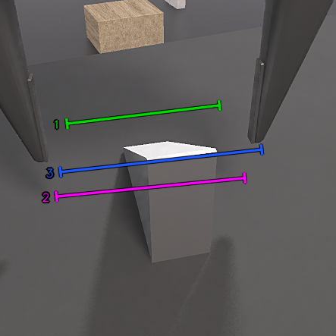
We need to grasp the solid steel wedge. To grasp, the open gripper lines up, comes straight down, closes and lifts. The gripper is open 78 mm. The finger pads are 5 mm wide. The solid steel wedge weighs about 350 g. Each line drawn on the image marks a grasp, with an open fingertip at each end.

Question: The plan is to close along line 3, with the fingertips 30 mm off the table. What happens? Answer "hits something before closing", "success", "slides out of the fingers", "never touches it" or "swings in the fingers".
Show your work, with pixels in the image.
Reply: Open fingertips: (60, 172) and (261, 149)
Way in: clear.
The fingers overlap it by 7 mm from their tips.
Width at the pads: 22 mm
Once gripped, the pads press on it head-on.
Weight: about 350 g
Center of mass: (166, 182), 4 mm horizontally from the middle of where it's gripped
The pads can hold that.
Answer: success
